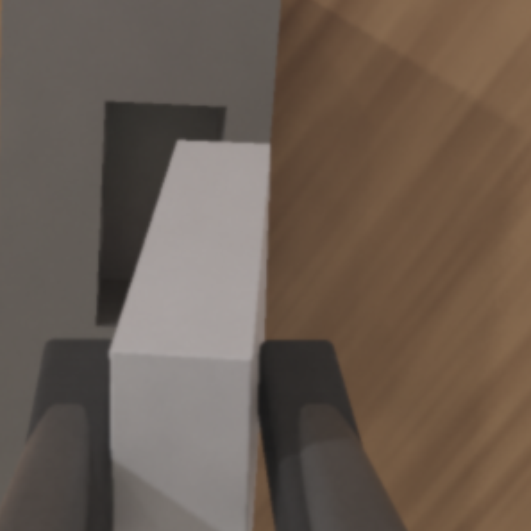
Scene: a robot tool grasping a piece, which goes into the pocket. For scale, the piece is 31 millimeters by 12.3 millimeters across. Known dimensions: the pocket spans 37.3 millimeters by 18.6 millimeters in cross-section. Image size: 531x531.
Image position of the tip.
(221, 249)
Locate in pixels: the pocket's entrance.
(159, 219)
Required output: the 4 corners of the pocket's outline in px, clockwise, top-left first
(104, 100), (226, 106), (211, 331), (95, 326)
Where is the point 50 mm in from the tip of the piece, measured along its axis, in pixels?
(187, 459)
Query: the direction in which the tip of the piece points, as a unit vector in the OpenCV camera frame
[0.12, -0.28, 0.95]
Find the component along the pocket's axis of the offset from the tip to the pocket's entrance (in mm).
23.2 mm
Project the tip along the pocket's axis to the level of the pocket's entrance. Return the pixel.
(213, 194)
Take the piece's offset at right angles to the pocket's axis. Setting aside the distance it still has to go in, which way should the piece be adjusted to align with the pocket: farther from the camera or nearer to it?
Farther
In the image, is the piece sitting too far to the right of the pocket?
Yes
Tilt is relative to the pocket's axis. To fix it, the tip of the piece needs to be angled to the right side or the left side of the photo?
It needs to be angled to the left side.
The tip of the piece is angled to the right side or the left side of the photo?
It is angled to the right side.
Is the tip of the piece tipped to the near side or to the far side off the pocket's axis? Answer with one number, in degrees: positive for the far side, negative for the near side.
-2
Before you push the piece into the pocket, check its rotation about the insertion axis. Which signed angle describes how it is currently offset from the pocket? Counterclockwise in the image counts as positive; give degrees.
+3°
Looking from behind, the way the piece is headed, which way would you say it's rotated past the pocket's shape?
Counterclockwise.
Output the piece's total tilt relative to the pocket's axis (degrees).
7°
